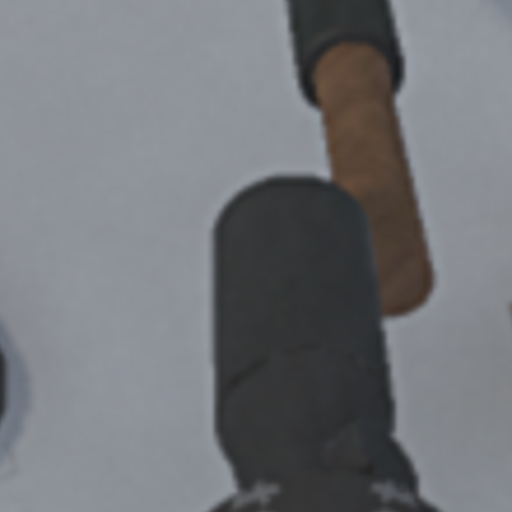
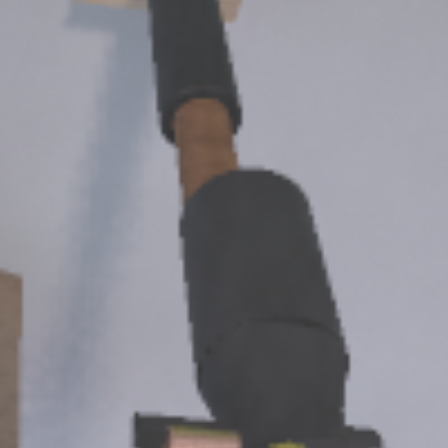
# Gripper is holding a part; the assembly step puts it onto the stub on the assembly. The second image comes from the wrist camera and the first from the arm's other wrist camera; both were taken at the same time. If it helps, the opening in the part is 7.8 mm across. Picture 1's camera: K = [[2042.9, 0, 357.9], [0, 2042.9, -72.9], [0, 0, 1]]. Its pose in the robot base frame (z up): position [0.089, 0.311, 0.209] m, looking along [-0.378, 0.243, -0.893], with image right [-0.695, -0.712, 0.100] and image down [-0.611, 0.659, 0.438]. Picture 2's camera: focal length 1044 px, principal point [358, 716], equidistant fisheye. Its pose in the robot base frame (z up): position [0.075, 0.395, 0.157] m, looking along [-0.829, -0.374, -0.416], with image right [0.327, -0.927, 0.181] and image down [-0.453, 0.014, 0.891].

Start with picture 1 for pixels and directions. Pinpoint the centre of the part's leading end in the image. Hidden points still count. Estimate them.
[291, 239]
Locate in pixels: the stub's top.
[392, 282]
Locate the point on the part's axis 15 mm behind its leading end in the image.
[300, 357]
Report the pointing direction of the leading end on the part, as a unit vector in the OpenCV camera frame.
[-0.07, -0.43, 0.90]
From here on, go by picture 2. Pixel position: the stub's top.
[227, 285]
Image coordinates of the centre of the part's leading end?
[245, 220]
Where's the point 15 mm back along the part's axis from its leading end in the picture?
[263, 318]
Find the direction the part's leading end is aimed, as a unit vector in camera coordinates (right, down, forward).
[-0.17, -0.88, 0.44]
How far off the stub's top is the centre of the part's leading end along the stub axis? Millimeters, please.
2.8 mm
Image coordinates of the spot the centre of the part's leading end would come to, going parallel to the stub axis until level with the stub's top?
[242, 203]
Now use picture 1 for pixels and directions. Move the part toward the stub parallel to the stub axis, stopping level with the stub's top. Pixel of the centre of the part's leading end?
[289, 219]
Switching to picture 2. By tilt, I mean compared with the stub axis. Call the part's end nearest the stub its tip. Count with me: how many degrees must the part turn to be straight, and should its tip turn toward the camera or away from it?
2 degrees, toward the camera.
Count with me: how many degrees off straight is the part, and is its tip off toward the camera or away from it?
2 degrees, away from the camera.
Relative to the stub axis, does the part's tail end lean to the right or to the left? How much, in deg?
0°
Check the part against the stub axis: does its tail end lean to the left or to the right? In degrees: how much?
0°
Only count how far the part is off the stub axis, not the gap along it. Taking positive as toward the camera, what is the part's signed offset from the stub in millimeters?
+10.4 mm
